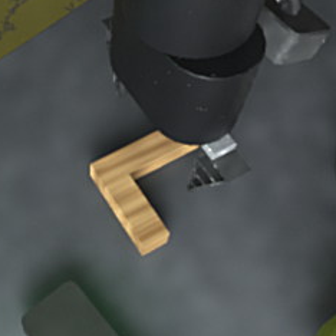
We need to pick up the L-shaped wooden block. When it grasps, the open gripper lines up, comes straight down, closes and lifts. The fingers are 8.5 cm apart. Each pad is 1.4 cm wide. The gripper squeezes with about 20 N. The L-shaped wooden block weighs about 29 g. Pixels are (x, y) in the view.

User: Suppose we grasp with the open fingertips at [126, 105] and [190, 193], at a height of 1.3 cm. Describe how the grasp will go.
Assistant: It's held firmly, and lifts cleanly.
